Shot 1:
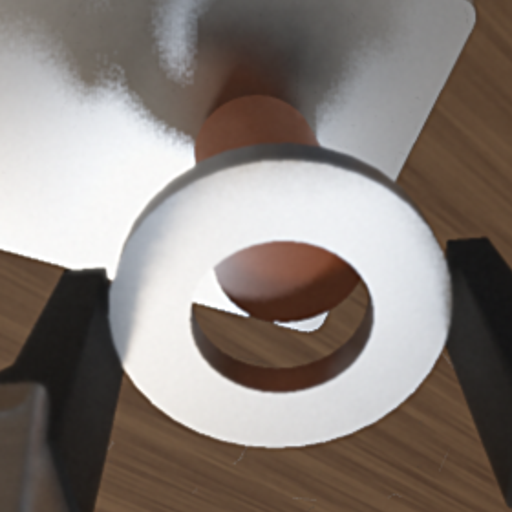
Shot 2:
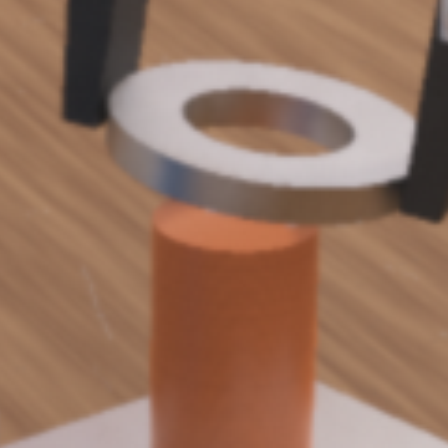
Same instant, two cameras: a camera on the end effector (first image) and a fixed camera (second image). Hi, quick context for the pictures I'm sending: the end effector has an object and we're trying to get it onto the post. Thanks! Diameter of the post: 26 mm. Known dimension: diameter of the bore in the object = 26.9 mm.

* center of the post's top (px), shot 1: (291, 255)
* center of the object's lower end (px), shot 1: (280, 297)
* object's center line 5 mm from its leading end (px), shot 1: (282, 316)
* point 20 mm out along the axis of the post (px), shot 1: (316, 321)
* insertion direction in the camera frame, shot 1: [-0.18, -0.54, 0.83]
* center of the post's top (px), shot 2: (235, 219)
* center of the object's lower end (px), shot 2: (262, 160)
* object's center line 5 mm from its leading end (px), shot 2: (266, 131)
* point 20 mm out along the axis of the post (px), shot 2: (238, 99)
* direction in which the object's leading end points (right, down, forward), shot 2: [-0.08, 0.94, 0.35]
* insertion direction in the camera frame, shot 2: [0.03, 0.95, 0.31]
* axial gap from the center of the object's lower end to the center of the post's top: 9.9 mm
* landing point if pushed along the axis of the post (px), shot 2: (260, 219)
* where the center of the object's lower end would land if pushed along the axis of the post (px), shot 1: (271, 266)
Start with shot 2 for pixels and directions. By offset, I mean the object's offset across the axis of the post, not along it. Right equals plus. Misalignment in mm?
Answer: 3.8 mm
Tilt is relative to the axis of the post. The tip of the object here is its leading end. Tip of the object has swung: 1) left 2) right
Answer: 1
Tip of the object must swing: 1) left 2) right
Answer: 2
